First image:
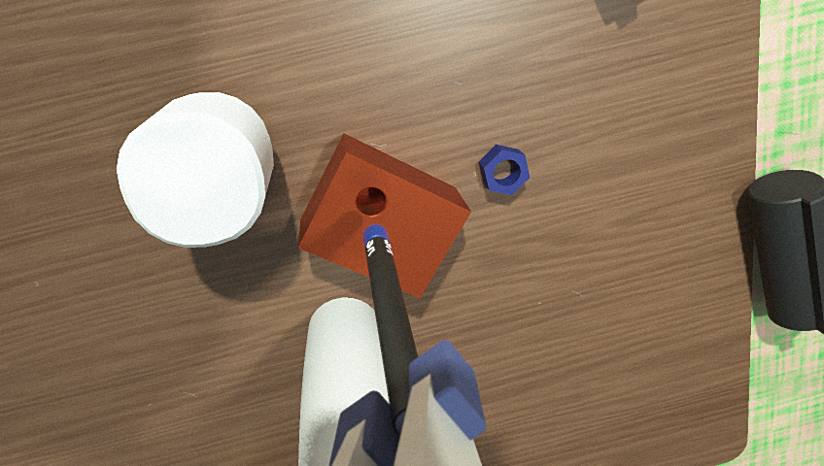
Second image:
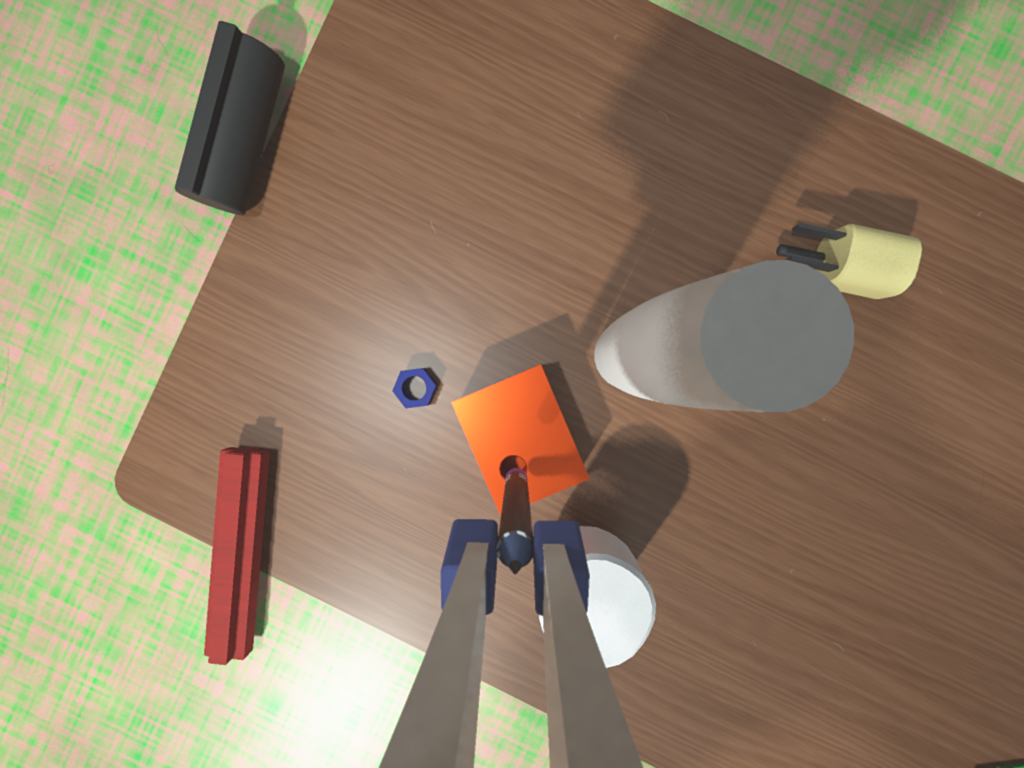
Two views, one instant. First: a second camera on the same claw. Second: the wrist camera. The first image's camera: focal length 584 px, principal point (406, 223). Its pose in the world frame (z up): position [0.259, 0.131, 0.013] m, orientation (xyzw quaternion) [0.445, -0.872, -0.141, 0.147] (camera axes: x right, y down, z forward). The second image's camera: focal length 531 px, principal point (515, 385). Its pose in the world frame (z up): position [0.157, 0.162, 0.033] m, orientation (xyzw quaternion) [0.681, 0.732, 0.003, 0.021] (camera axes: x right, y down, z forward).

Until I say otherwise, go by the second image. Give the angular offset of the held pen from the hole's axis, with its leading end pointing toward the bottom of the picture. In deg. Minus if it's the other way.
+2
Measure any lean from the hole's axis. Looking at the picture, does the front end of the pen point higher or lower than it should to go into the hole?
lower
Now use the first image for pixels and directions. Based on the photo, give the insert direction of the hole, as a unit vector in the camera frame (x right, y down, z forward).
[-0.13, -0.38, 0.92]
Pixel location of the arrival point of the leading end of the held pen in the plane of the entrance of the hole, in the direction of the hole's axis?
(369, 207)
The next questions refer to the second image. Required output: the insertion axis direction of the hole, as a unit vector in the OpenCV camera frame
[0.03, -0.03, 1.00]
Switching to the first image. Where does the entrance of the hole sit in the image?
(371, 202)
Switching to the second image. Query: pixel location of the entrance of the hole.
(513, 468)
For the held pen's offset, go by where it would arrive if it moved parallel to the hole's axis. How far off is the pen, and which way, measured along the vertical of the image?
1.2 mm toward the top
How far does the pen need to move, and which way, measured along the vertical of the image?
1.2 mm toward the bottom
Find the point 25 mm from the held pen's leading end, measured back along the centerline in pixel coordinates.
(516, 493)
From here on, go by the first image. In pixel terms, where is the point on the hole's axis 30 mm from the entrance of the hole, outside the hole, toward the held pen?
(379, 237)
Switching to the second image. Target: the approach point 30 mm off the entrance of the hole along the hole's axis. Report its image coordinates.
(510, 486)
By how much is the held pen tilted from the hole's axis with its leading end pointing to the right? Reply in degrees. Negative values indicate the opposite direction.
-1
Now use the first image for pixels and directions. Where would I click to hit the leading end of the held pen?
(375, 234)
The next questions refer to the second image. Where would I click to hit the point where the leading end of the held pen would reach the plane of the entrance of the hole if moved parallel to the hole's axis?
(517, 465)
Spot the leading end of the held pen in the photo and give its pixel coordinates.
(516, 478)
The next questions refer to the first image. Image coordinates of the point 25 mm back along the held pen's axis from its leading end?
(383, 275)
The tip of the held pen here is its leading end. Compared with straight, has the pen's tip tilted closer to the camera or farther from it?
Closer to the camera.
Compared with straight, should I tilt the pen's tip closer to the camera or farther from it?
Farther from the camera.
